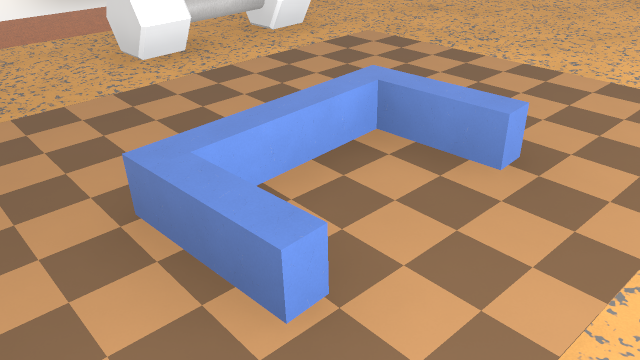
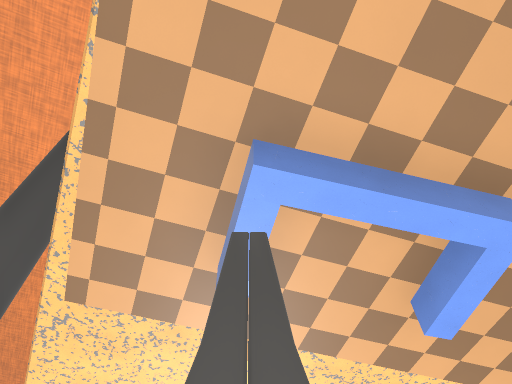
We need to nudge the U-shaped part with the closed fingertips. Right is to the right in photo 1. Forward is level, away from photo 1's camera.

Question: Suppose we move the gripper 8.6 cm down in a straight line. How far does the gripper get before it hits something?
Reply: All the way
